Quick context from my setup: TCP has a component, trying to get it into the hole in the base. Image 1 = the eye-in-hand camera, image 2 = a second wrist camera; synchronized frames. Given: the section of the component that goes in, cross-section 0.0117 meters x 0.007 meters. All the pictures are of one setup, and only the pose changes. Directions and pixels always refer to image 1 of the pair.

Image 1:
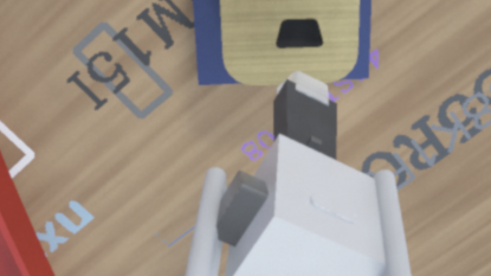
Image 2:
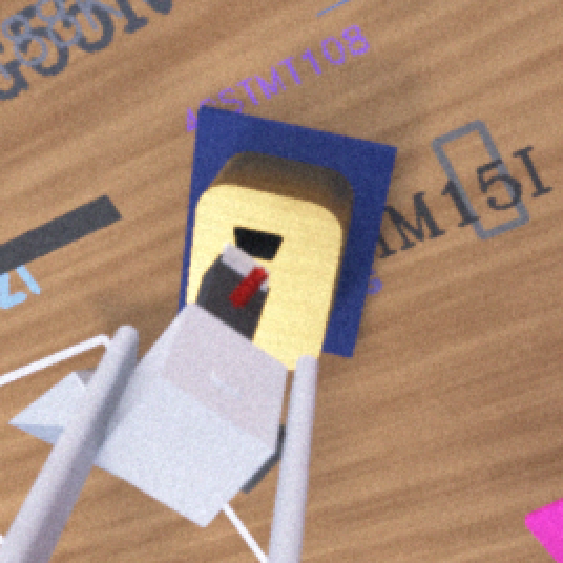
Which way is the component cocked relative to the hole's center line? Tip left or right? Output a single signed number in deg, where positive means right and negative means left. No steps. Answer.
8
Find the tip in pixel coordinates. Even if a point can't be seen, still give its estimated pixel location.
(305,88)

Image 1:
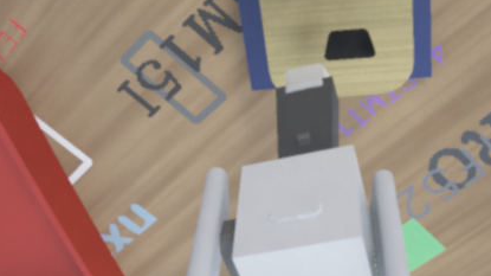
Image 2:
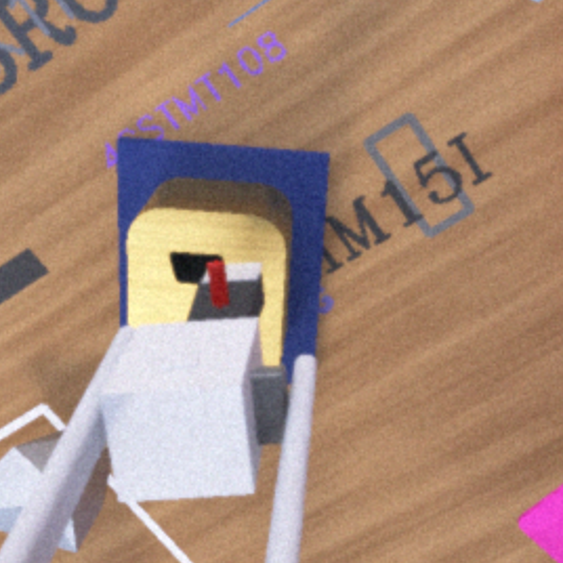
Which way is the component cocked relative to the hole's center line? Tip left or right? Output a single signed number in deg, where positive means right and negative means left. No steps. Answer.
0
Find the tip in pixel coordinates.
(307,78)

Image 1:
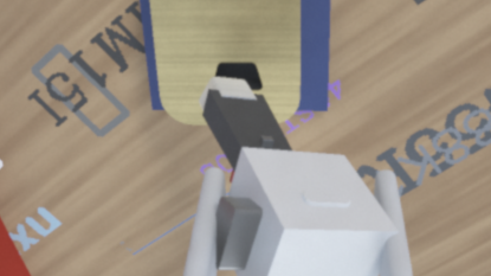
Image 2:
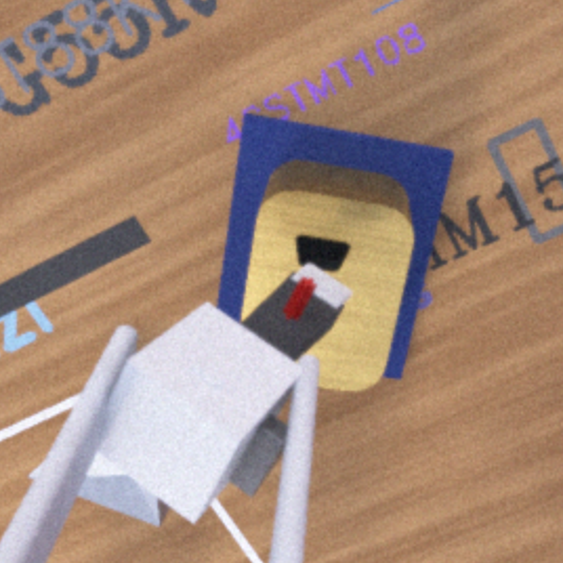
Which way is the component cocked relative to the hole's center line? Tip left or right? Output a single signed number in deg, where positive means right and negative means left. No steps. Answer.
-20
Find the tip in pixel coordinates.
(225,91)

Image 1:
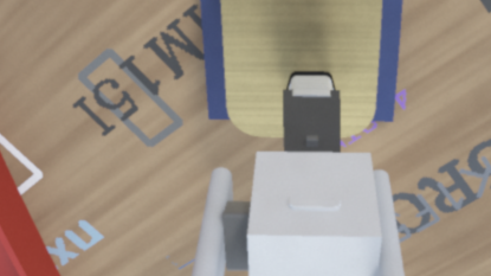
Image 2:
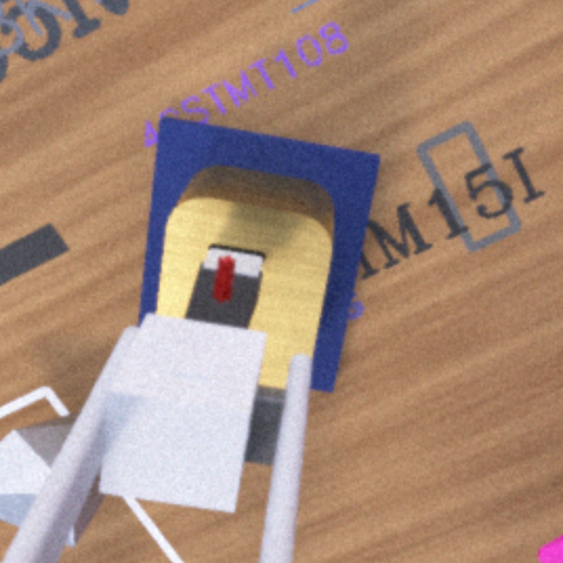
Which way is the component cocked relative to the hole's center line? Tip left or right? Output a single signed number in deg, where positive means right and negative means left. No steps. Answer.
0
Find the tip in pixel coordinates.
(310,88)

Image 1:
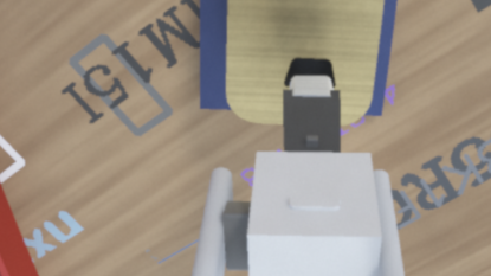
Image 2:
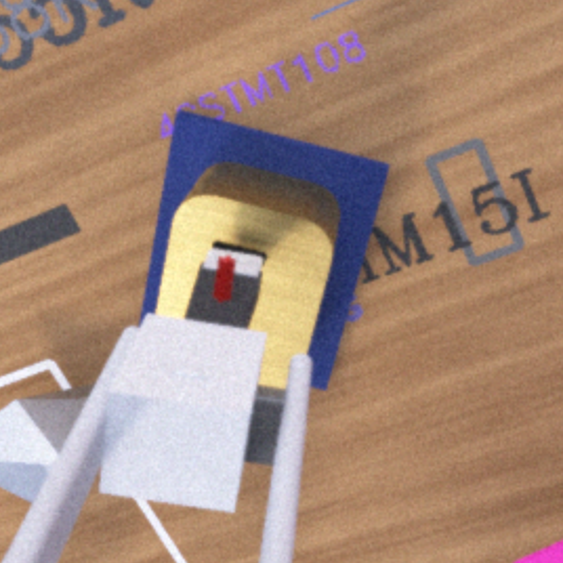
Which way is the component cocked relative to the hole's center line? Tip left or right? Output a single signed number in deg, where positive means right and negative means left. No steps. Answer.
3
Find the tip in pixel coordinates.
(310,88)
